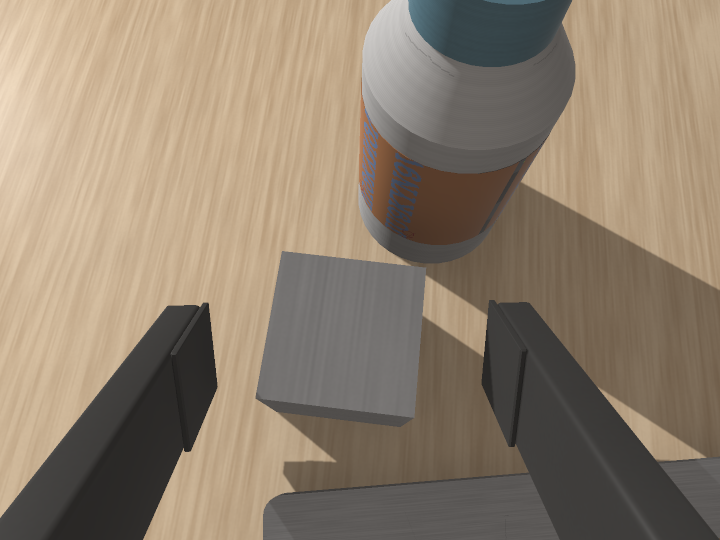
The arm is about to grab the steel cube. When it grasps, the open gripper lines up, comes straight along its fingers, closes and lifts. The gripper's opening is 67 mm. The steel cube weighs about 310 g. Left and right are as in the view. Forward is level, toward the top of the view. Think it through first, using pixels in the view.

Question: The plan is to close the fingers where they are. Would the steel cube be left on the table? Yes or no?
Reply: Open fingertips: [213, 345] and [484, 342]
Their height above the table: 21 mm
Way in: clear.
The fingers overlap it by 22 mm from their tips.
Width at the pads: 36 mm
Once gripped, the pads press on it head-on.
Weight: about 310 g
Center of mass: [345, 345]
The pads can hold that.
Answer: No
